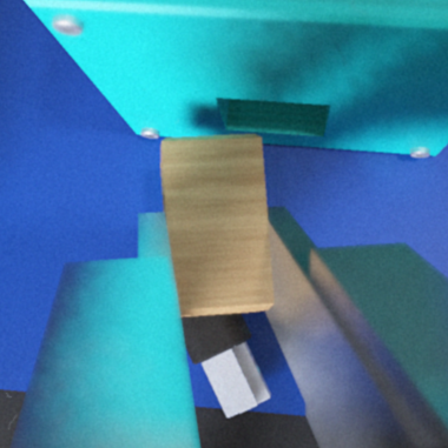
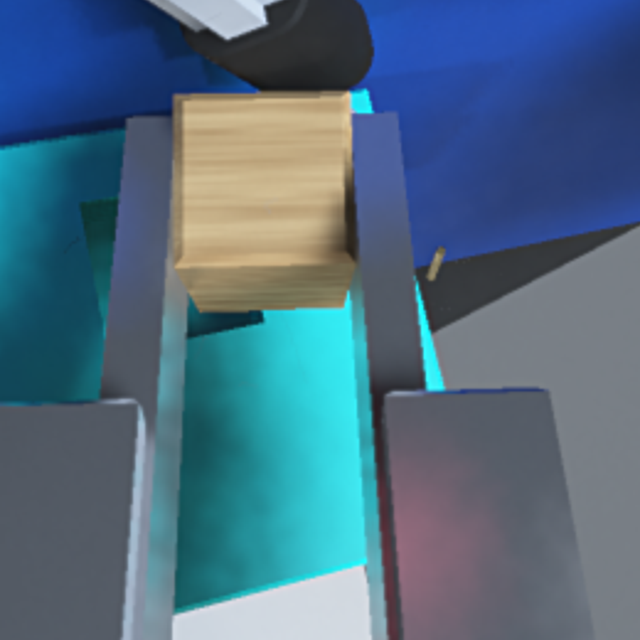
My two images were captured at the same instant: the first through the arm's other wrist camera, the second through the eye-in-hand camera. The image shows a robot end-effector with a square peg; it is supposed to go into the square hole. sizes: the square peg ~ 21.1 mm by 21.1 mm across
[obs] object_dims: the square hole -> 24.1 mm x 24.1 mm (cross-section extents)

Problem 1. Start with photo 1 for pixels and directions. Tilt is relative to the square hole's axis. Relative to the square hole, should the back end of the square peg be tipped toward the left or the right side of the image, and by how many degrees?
Toward the left side, 10 degrees
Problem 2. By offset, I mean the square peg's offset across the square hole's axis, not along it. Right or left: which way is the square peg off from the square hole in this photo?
It's off to the left.
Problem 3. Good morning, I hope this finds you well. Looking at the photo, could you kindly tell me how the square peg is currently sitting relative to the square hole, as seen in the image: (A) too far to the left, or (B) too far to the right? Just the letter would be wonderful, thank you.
A
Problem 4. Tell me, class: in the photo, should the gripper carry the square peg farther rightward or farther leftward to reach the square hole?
It should carry it farther rightward.
